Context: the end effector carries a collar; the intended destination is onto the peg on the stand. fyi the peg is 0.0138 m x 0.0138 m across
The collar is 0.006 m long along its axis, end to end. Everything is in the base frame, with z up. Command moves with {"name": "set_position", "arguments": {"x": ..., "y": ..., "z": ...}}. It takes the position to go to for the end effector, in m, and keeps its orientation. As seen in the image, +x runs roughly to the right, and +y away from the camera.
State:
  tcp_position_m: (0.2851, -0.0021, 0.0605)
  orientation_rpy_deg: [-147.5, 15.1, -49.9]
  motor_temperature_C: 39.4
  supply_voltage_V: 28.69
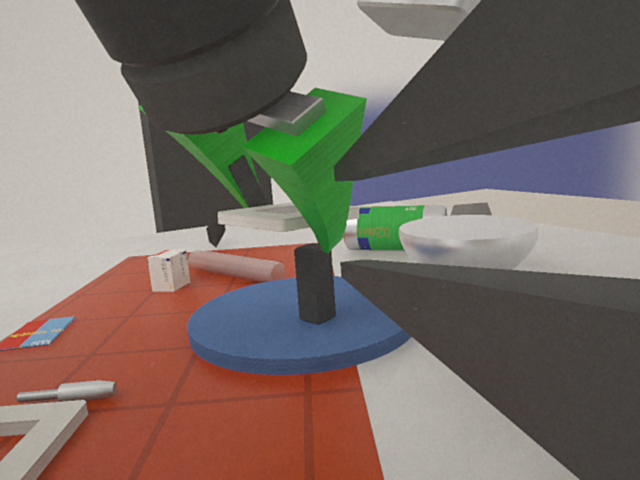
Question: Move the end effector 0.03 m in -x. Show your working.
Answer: Now at (0.2851, -0.0021, 0.0605)
Move by (-0.0300, 0.0000, 0.0000)
x: 0.2851 - 0.0300 = 0.2551
y: -0.0021 + 0.0000 = -0.0021
z: 0.0605 + 0.0000 = 0.0605
So: {"name": "set_position", "arguments": {"x": 0.2551, "y": -0.0021, "z": 0.0605}}

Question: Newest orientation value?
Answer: [-147.5, 15.1, -49.9]
